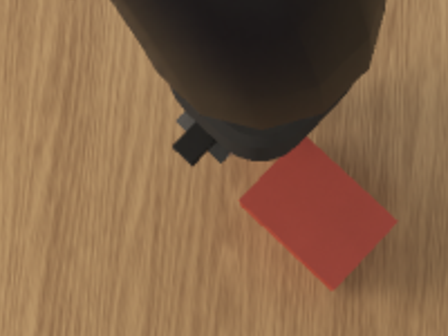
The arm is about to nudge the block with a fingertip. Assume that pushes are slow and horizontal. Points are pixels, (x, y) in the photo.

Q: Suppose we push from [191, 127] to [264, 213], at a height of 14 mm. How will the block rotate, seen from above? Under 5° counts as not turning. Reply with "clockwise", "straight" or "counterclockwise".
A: counterclockwise
